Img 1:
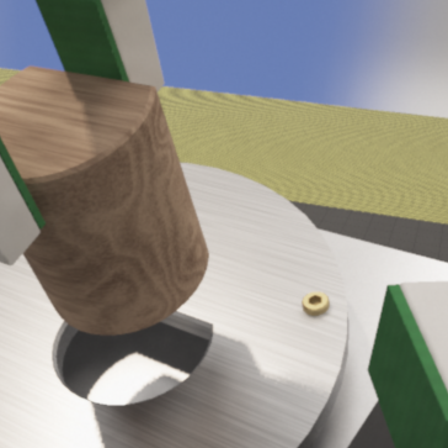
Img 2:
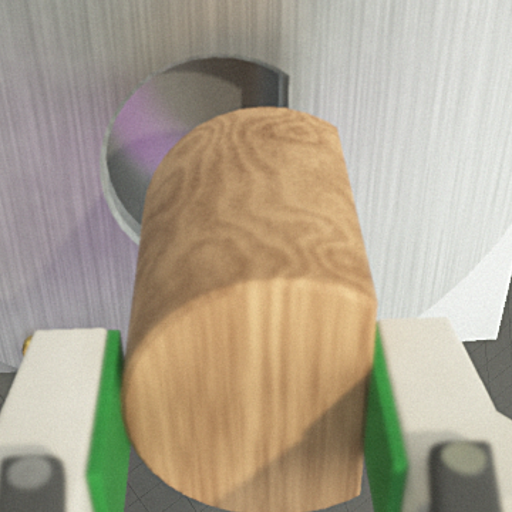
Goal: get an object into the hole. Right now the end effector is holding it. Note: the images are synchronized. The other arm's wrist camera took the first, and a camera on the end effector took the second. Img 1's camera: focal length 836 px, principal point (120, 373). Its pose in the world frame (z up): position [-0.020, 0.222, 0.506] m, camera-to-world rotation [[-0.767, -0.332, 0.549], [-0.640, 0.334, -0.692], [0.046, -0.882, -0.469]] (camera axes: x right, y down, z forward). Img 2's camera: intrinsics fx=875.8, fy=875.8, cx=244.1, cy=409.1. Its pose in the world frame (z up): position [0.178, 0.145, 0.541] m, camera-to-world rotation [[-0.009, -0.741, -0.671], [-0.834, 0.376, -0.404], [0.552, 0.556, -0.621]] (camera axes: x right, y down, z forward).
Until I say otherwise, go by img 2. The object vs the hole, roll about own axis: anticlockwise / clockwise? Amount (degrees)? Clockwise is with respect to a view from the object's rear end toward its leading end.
1 degree anticlockwise

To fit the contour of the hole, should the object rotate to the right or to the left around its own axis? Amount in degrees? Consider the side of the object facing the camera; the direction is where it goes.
1 degree right
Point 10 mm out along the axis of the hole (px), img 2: (222, 197)
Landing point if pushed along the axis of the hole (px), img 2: (252, 171)
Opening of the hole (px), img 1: (130, 337)
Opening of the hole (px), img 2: (218, 171)

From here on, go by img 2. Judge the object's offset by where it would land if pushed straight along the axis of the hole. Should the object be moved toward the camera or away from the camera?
toward the camera

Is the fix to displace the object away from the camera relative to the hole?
No

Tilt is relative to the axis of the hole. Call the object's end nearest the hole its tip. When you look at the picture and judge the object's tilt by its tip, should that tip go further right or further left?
The tip should go further left.
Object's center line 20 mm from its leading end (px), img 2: (268, 287)
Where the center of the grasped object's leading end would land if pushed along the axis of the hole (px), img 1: (146, 321)

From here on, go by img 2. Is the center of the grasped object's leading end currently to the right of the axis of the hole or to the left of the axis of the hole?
Right

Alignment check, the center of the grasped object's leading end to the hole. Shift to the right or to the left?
Left
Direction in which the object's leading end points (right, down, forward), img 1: [0.30, 0.57, 0.77]
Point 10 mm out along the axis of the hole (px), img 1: (121, 311)
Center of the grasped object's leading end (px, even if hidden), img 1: (128, 270)
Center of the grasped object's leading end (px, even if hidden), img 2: (263, 221)

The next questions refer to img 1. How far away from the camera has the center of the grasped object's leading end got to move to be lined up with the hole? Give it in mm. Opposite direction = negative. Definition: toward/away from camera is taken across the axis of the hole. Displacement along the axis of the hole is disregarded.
-4

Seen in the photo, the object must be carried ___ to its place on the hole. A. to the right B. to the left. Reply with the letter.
B

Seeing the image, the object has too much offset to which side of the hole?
The right
